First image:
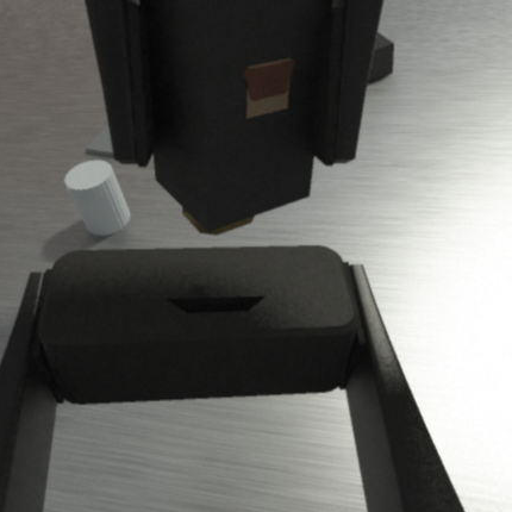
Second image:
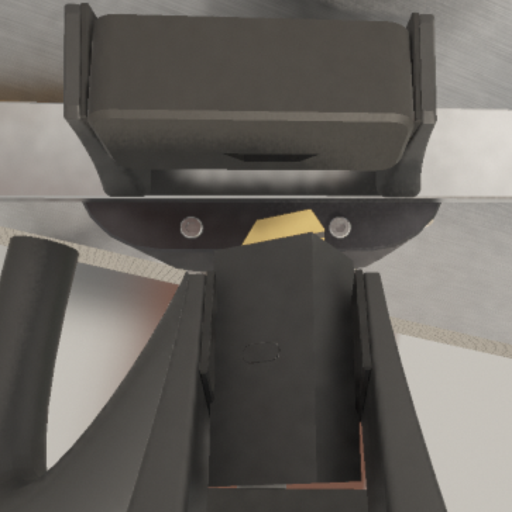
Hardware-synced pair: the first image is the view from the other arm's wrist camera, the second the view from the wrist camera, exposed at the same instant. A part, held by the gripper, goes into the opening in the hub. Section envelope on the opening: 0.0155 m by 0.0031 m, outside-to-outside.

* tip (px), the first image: (231, 226)
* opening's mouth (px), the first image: (217, 304)
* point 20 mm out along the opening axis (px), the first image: (216, 197)
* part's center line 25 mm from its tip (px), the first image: (233, 46)
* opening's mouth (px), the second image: (271, 157)
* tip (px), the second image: (285, 216)
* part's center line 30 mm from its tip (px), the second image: (287, 416)
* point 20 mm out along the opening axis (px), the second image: (272, 277)
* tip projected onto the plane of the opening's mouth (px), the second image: (285, 146)
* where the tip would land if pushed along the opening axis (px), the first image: (230, 283)
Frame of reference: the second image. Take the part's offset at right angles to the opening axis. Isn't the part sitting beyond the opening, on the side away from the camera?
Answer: No
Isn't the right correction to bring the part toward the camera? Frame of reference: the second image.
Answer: No
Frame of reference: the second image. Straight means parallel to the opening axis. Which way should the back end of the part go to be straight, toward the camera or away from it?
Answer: Away from the camera, by 4°.
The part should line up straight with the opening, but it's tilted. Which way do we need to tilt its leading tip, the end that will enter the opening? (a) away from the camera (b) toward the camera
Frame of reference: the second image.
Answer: b
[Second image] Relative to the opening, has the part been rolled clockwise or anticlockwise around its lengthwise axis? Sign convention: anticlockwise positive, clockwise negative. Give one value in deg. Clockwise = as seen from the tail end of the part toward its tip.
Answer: 29
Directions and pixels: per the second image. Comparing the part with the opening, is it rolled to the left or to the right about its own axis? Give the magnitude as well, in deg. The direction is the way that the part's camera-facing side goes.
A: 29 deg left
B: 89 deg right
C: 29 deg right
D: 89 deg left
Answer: A
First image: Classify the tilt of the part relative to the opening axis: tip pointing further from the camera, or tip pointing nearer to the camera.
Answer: nearer
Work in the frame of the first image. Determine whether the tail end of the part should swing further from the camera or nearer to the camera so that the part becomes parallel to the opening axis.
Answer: nearer
